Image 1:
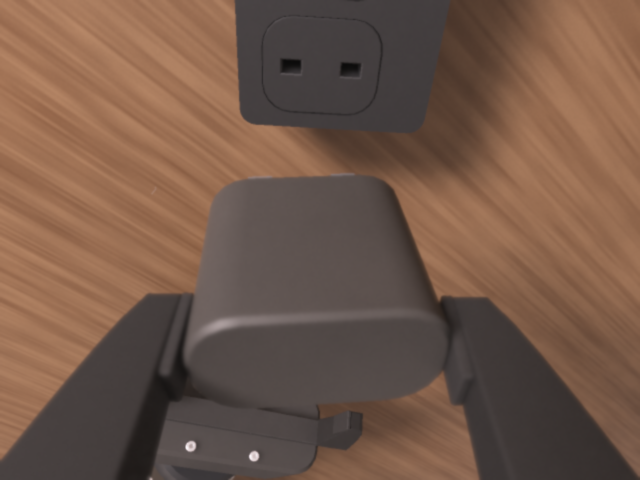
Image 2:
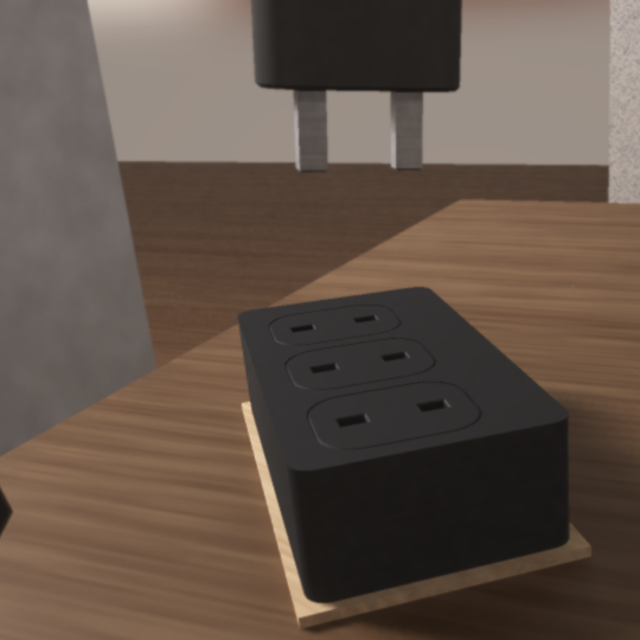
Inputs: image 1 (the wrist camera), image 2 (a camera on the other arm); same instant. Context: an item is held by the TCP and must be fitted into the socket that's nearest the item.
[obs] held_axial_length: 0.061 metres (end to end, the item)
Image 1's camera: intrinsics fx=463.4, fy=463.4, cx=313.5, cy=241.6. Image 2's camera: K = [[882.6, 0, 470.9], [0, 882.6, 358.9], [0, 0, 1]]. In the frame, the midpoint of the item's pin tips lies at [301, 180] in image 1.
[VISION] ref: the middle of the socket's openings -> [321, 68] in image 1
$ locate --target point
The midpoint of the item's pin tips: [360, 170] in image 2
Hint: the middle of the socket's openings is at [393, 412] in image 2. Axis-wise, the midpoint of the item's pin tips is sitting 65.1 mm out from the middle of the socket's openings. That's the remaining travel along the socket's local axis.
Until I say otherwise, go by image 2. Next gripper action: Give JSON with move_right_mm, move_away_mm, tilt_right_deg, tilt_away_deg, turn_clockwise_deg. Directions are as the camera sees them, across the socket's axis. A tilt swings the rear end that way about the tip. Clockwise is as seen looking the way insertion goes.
{"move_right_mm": 2.8, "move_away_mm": 9.8, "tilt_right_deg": -5, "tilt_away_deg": -1, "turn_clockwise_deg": 3}

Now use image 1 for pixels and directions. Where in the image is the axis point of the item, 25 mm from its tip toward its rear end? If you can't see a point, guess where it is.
[307, 236]

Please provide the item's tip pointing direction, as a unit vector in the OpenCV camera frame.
[-0.07, -0.62, 0.78]

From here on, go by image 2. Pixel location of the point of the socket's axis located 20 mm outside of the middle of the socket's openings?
[387, 341]

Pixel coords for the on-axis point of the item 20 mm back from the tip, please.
[359, 77]

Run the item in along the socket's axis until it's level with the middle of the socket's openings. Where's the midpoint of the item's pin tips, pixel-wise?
[383, 429]

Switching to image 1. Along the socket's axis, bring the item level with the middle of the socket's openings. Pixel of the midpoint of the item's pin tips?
[306, 92]

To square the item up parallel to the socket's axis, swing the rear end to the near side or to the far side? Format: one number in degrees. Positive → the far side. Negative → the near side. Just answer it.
0
